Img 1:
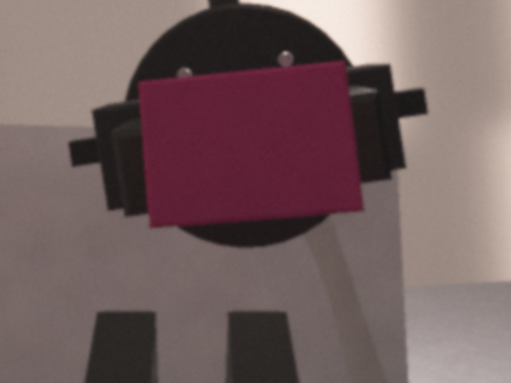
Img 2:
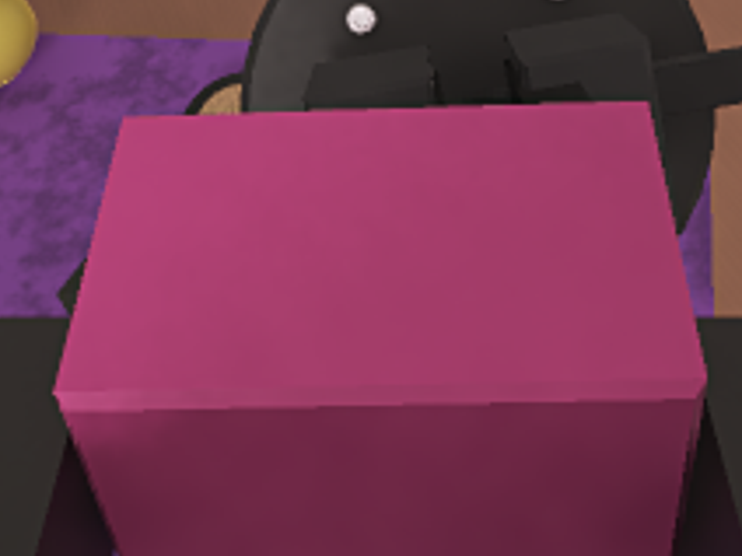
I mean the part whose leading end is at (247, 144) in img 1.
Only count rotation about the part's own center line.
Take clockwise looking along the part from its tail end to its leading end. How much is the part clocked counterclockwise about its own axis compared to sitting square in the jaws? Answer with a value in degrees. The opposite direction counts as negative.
3.2
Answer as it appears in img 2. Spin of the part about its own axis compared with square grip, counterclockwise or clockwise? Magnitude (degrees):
Counterclockwise, 3.2°
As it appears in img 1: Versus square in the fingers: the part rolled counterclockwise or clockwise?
Clockwise
